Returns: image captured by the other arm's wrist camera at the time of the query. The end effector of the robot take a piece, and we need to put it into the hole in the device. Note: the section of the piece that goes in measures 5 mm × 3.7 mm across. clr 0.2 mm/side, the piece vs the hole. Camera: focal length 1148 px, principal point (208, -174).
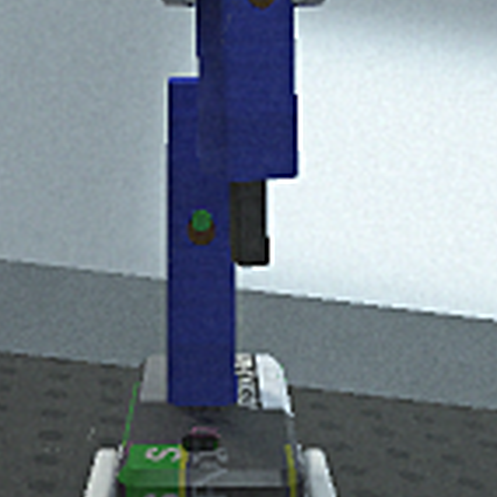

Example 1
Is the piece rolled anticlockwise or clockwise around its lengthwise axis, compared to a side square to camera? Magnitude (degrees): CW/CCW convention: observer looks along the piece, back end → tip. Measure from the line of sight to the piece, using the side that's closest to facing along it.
Hard to tell from this view: probably between 13 degrees clockwise and 25 degrees anticlockwise. A closer look or another angle would help.
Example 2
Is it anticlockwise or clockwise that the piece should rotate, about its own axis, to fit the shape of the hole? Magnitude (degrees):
Hard to tell from this view: somewhere between 41 degrees clockwise and 3 degrees clockwise. I'd look again from closer, or from another side.
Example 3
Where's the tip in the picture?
(249, 262)
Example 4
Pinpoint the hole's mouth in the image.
(200, 442)
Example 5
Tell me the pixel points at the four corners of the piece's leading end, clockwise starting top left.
(228, 259), (257, 257), (271, 265), (241, 268)
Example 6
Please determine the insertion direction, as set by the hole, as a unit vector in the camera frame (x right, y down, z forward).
[0.00, 0.99, -0.16]
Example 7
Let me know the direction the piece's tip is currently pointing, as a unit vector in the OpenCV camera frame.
[0.02, 0.99, -0.16]
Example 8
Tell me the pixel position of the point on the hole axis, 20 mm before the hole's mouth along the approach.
(200, 259)
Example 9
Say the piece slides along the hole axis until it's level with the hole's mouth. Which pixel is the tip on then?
(250, 443)
